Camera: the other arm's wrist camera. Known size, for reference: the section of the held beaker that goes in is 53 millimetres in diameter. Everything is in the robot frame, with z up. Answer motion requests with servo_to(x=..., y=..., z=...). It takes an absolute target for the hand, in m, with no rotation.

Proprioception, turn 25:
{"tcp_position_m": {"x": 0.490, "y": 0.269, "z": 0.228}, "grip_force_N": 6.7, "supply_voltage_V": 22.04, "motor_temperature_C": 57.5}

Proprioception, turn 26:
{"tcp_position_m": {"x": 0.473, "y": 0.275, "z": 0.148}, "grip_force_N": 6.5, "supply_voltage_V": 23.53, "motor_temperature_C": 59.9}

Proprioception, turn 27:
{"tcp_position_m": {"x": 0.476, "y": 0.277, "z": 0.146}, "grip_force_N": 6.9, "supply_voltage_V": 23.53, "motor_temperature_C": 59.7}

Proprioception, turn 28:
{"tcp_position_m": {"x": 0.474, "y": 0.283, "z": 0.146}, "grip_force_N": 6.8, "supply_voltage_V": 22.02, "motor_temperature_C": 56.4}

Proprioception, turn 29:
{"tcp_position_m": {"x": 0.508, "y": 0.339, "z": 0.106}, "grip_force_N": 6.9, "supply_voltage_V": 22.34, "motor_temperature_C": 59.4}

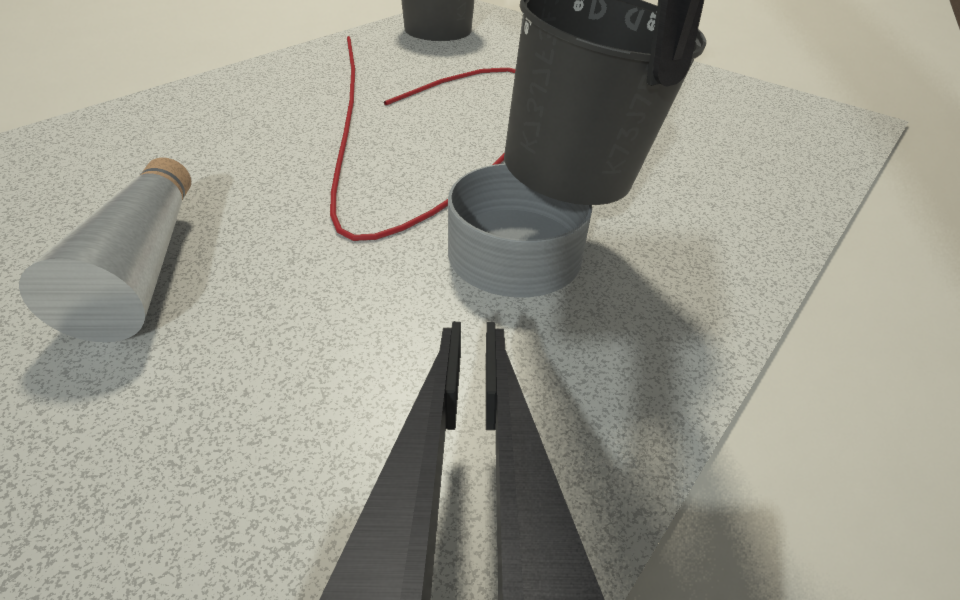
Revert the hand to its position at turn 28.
servo_to(x=0.474, y=0.283, z=0.146)
